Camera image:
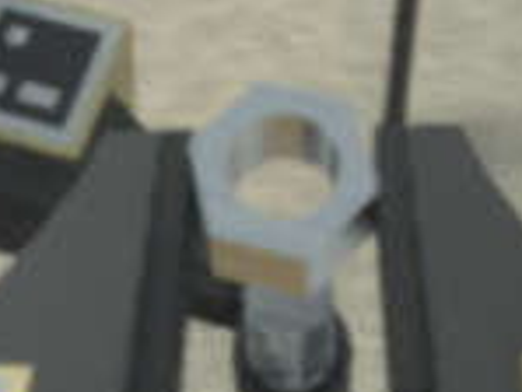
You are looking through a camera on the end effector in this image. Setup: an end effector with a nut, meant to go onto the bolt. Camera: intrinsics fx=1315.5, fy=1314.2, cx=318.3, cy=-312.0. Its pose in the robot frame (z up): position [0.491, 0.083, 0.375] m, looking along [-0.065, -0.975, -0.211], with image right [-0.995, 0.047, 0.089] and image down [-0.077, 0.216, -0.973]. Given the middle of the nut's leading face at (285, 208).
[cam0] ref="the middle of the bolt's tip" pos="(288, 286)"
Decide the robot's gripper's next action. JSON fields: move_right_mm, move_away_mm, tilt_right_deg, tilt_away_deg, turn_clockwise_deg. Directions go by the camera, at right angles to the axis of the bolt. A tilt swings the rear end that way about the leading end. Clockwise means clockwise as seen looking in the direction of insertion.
{"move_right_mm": 0.0, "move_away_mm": 0.1, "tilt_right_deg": 0, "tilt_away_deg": 0, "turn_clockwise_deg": 0}
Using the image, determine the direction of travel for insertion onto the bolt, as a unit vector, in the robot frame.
[-0.11, -0.49, -0.86]
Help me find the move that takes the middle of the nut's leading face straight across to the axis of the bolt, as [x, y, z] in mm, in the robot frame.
[0.0, -0.1, 0.1]
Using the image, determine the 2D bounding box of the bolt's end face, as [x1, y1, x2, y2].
[244, 243, 333, 332]
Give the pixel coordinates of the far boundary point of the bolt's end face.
(286, 242)
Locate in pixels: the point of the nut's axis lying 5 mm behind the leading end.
(283, 177)
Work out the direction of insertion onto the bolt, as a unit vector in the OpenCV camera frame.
[0.01, 0.74, 0.67]
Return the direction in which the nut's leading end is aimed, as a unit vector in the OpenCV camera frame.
[0.01, 0.74, 0.67]
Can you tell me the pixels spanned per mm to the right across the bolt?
11.7
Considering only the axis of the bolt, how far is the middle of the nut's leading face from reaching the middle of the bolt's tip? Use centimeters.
1.43 cm
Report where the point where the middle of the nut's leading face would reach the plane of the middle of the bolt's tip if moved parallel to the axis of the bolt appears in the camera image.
(288, 288)
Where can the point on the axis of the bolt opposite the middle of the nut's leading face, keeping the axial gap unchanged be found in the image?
(285, 207)
